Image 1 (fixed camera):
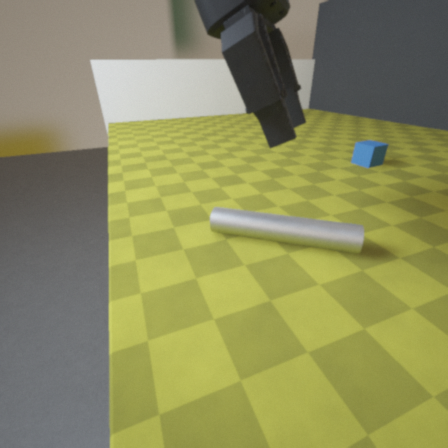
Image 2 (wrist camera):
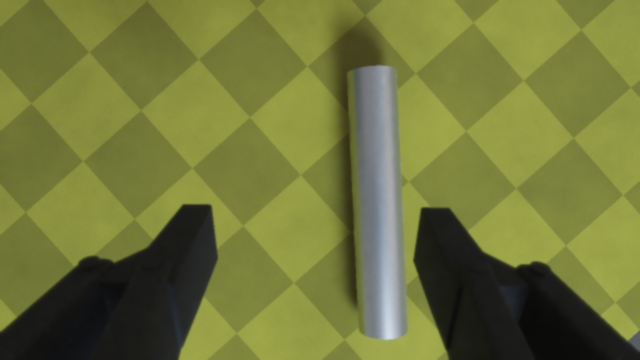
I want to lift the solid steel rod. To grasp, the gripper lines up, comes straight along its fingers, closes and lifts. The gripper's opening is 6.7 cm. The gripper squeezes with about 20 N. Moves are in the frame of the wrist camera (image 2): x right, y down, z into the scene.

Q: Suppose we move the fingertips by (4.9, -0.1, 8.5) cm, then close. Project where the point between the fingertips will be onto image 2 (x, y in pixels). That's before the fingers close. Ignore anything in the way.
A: (405, 211)

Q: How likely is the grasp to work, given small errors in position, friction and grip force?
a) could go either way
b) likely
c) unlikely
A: b

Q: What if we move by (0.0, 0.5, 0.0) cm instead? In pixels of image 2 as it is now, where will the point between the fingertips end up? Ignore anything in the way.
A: (316, 250)

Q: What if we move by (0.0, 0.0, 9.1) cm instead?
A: (317, 211)

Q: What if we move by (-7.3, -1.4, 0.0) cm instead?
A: (97, 191)

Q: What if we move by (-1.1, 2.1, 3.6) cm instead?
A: (290, 271)

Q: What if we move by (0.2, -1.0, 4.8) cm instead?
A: (321, 197)

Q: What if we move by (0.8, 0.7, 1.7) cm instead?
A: (339, 246)

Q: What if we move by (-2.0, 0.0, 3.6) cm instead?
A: (270, 222)

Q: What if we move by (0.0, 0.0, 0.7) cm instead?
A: (315, 231)
